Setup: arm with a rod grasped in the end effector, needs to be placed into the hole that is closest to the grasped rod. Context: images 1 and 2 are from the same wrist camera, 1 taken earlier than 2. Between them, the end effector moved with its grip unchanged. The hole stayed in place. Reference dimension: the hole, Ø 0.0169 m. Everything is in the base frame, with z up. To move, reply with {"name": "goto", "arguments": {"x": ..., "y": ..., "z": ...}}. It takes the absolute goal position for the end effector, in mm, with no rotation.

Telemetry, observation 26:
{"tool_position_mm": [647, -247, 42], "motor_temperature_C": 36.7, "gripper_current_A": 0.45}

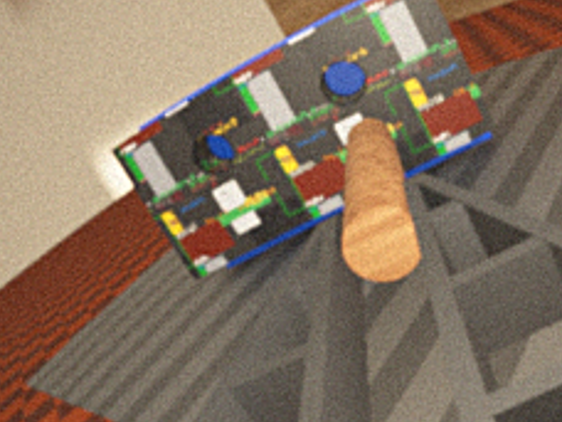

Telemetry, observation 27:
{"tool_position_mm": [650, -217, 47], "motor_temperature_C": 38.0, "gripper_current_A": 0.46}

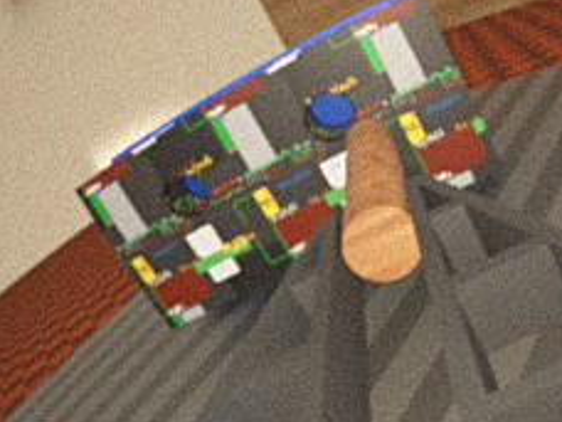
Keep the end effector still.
{"name": "goto", "arguments": {"x": 650, "y": -217, "z": 47}}
